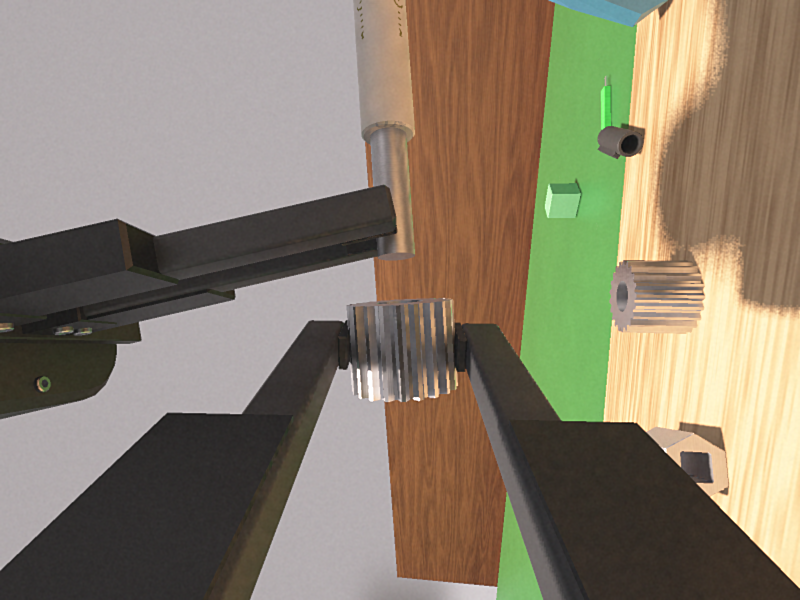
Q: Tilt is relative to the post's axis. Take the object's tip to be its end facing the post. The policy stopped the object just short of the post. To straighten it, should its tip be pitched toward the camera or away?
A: Its tip should be pitched away from the camera.
